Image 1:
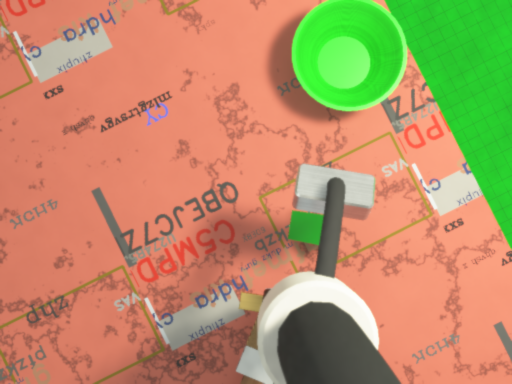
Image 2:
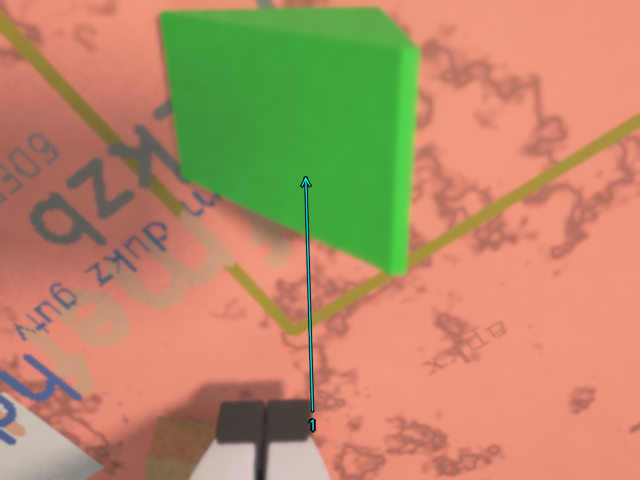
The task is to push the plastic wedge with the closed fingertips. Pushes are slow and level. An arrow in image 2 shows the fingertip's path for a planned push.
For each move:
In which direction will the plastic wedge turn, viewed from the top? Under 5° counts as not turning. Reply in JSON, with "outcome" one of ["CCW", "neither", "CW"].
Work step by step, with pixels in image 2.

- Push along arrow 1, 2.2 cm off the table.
Center of mass: (304, 115)
Path: (312, 411) to (305, 177)
The line of the push goes through the center of mass.
That leaves almost no lever to turn it.
Answer: {"outcome": "neither"}
